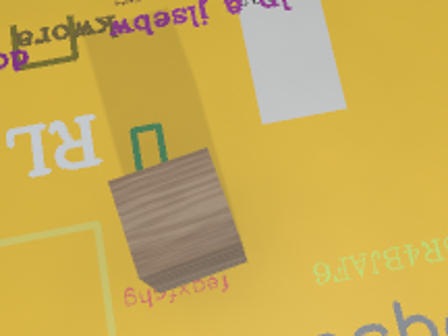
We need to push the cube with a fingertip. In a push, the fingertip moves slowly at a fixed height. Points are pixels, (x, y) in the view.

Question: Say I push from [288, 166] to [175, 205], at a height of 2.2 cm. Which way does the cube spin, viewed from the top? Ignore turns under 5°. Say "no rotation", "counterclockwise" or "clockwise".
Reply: counterclockwise
